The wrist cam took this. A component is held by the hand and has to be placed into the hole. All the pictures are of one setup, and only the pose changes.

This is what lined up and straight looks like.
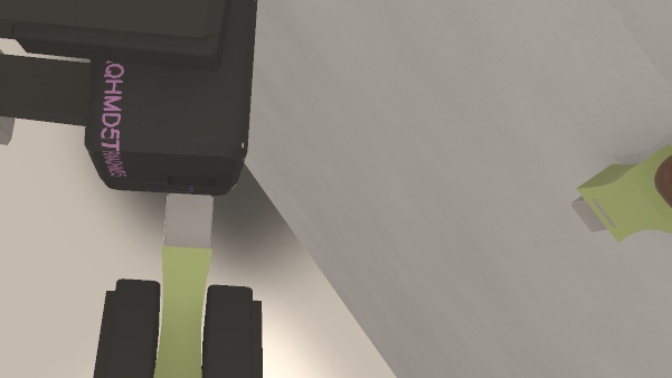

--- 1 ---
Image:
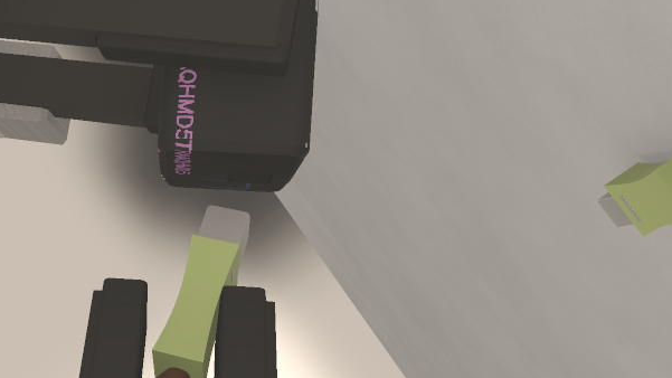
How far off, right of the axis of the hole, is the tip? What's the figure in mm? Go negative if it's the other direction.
-3.0
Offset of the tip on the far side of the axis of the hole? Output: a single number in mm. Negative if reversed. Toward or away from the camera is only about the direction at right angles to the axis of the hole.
-2.5
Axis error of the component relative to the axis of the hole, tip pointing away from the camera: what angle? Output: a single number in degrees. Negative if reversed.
+28.5
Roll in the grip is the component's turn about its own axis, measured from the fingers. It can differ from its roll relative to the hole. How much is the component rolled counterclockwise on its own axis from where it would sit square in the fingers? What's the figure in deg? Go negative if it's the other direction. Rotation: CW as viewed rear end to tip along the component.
+3.3
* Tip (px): [228, 221]
